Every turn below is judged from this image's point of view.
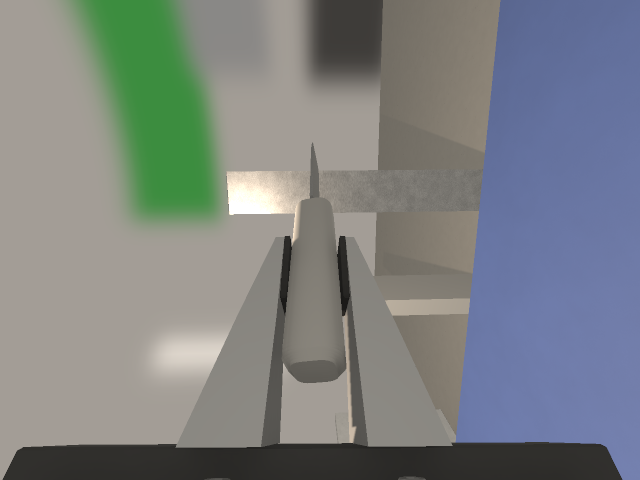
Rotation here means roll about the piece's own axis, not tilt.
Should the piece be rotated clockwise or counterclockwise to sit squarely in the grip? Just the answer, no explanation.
Clockwise
